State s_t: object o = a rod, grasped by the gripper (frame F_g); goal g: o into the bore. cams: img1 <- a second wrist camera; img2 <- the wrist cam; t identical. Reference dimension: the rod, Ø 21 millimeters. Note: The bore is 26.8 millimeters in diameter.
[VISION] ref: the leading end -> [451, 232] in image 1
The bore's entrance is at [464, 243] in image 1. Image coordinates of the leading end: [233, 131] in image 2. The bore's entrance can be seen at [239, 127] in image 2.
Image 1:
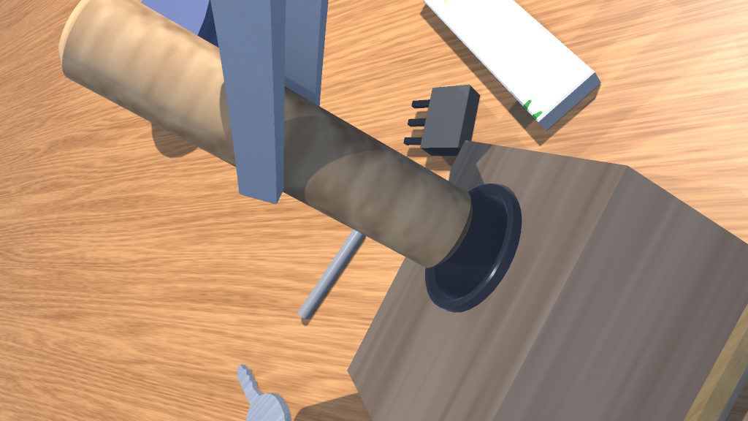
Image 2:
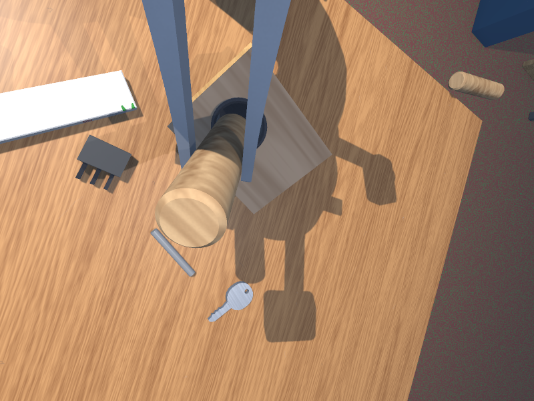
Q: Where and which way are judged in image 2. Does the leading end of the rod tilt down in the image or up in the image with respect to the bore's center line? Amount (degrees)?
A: Up, 3 degrees

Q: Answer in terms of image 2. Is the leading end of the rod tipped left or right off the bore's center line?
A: Right

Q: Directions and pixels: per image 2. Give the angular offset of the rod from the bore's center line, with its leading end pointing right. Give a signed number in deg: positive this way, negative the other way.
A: 7

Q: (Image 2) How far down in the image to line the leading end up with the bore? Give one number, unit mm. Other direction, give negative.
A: -2

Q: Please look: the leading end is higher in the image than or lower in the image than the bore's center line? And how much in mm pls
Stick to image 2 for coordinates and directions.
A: Lower, 2 mm

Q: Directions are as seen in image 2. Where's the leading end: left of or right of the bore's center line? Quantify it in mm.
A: Left, 3 mm

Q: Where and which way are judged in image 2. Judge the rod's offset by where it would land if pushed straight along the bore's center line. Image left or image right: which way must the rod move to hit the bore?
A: Image right

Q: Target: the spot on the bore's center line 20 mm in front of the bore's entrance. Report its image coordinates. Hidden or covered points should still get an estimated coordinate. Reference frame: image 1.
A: [394, 209]

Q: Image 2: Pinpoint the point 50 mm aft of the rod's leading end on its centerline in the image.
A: [216, 166]

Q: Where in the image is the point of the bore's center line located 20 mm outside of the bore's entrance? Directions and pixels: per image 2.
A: [239, 136]

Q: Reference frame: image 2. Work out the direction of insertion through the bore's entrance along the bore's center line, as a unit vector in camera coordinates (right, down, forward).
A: [-0.09, -0.45, 0.89]

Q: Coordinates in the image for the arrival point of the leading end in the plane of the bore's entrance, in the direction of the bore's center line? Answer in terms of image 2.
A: [233, 130]

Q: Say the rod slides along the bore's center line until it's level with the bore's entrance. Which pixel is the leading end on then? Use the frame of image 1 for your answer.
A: [459, 236]

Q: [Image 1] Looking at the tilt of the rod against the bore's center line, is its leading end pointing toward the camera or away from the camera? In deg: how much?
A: Toward, 8 degrees
